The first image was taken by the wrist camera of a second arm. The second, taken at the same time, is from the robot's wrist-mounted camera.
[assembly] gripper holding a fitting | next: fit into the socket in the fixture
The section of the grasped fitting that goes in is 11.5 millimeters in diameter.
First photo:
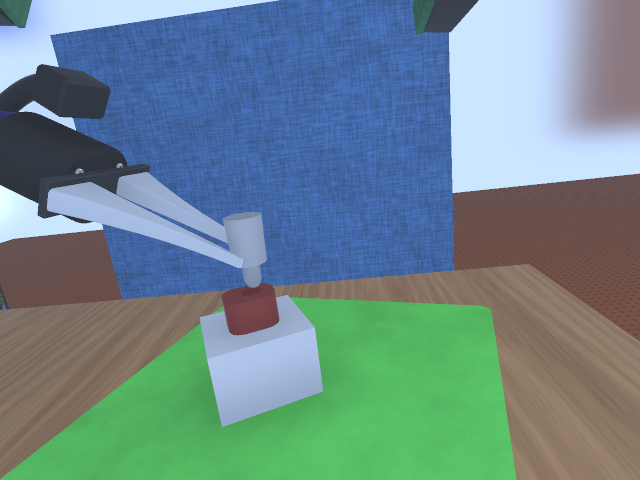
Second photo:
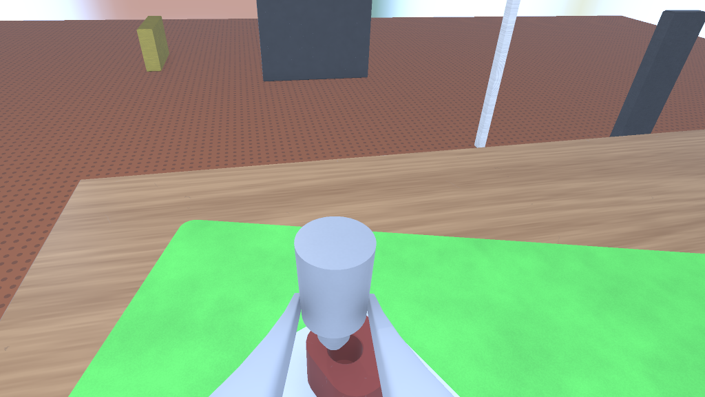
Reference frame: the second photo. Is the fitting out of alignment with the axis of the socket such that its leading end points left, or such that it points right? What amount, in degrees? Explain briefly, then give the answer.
Leading end at (333, 341)
30 mm back along its center line: (334, 282)
If it were straight, that would be at (334, 282)
The difference has a component of 0.0 px left
At about 3.18 px/mm, that's 0.0 / 3.18 = 0.0 mm
Its tail end leans asin(0.0 / 30) = 0° that way
So: 0°
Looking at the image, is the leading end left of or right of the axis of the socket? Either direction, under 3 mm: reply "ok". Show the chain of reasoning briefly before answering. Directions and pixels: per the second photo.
Leading end at (333, 341), socket at (345, 347)
Gap along the axis ≈ 2.2 mm
Pushed straight in, it lands at (333, 345)
Its miss has a component of 11.6 px left
Scale that way ≈ 2.79 px/mm
Offset = 11.6 / 2.79 = 4.2 mm
So: left
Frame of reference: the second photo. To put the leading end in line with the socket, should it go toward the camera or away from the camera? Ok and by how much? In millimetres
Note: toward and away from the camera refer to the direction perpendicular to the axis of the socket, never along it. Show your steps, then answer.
The second photo: leading end at (333, 341), socket at (345, 347)
The first photo: leading end at (254, 285), socket at (250, 291)
Let g be the gap along the axis, d the offset away from the second photo's camera, and s the offset to the right in the second photo
s ≈ -4.2 mm
In the second photo it looks 1.7 mm out along the axis: 0.58 g + 0.81 d + 0.02 s = 1.7
In the first photo it looks 3.2 mm out along the axis: 0.93 g - 0.18 d - 0.31 s = 3.2
Solving: g = 2.2 mm, d = 0.7 mm
So: toward, 0.7 mm
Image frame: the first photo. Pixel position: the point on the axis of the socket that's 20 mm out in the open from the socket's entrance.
(245, 262)
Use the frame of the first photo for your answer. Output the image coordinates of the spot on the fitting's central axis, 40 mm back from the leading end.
(243, 226)
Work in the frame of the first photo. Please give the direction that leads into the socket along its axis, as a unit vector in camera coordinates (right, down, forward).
[0.12, 0.96, 0.26]
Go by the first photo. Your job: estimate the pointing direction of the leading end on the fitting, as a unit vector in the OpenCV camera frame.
[0.12, 0.96, 0.26]
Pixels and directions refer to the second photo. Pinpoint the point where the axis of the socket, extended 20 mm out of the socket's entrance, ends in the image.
(346, 310)
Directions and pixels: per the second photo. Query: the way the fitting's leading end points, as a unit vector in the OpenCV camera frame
[-0.04, 0.82, 0.56]
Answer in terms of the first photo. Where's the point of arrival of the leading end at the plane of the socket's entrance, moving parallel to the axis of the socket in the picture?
(254, 288)
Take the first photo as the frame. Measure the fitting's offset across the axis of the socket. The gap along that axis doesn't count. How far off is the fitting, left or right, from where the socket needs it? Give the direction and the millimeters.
2.6 mm right
